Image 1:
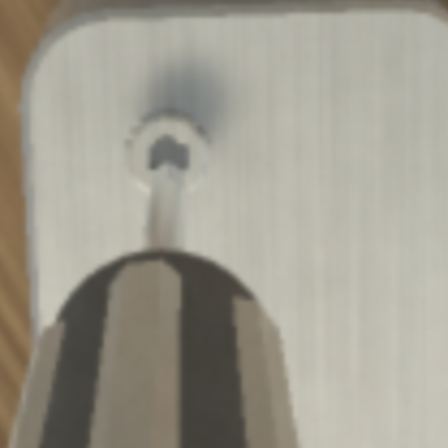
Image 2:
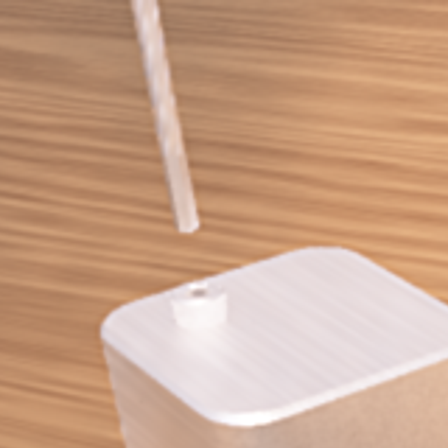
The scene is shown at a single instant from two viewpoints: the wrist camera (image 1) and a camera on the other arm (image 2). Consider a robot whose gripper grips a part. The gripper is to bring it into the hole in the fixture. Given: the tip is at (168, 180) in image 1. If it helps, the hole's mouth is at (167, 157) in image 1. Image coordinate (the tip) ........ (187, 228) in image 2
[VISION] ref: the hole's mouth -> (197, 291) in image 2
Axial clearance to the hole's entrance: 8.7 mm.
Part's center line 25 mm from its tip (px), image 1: (166, 237)
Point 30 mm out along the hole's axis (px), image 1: (169, 220)
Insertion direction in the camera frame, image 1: [0.00, -0.38, 0.93]
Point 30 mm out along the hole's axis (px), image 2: (155, 58)
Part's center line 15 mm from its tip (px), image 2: (165, 112)
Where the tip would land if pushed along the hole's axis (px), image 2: (198, 292)
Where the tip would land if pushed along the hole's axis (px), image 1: (167, 164)
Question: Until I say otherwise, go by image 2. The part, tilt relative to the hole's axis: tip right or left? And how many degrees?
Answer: 1° right
